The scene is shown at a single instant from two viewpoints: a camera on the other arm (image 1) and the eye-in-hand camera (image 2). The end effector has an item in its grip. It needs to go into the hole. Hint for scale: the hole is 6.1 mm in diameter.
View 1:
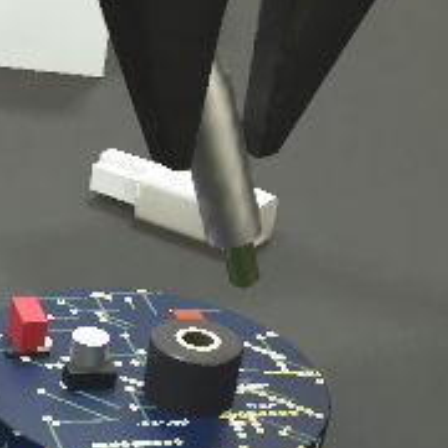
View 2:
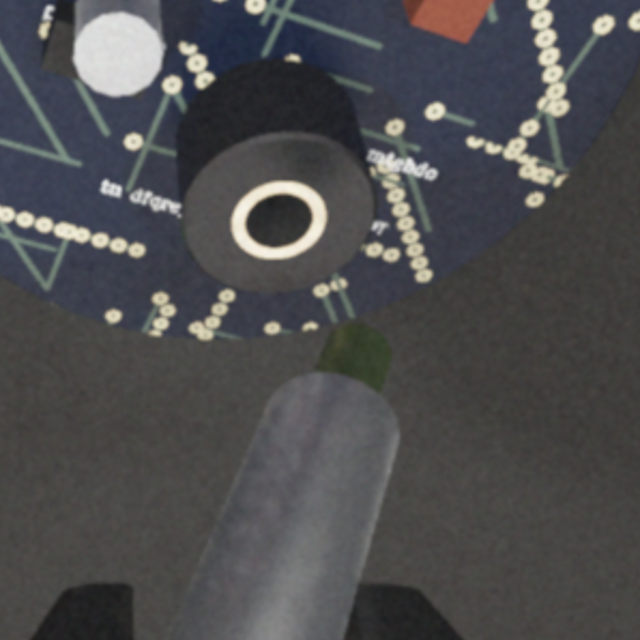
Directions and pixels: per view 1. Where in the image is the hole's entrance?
[197, 339]

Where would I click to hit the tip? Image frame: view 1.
[245, 281]

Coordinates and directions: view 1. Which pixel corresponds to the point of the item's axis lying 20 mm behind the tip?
[224, 189]

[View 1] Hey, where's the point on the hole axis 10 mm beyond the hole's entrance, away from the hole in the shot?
[206, 292]

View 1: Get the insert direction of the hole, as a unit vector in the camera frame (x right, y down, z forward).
[-0.07, 0.86, 0.51]

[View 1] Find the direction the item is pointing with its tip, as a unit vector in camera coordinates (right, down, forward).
[0.30, 0.78, 0.55]

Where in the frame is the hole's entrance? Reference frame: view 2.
[278, 221]

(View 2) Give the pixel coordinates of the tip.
[360, 346]

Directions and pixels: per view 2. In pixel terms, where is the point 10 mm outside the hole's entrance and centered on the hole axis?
[290, 296]

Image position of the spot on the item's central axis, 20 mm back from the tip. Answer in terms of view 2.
[303, 505]

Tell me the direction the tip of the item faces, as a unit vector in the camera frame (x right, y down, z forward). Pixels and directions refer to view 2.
[0.36, -0.64, 0.68]

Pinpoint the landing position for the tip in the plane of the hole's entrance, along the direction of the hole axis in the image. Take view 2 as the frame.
[339, 250]

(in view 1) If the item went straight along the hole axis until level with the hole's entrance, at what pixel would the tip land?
[233, 341]

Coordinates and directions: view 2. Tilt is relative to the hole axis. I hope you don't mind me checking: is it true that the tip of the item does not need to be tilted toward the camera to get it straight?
No

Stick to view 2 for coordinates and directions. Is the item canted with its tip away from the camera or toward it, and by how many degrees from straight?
Tip away from the camera, 13°

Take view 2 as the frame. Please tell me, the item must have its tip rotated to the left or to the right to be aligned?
To the left.

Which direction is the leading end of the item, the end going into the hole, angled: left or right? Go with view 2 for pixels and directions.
right

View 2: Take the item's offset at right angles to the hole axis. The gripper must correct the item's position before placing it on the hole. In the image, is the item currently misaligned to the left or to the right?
To the right

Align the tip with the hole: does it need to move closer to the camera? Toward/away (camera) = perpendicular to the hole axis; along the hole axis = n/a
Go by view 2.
Yes

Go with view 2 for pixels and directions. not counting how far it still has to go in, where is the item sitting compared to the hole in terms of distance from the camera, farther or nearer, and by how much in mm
farther, 5 mm
